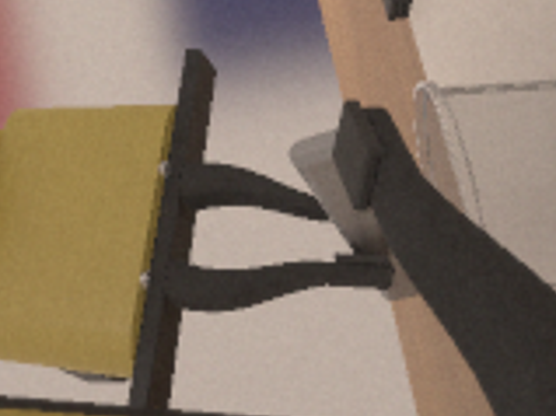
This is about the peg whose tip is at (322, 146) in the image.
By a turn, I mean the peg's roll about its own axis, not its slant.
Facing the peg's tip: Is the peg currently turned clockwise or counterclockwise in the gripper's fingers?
counterclockwise
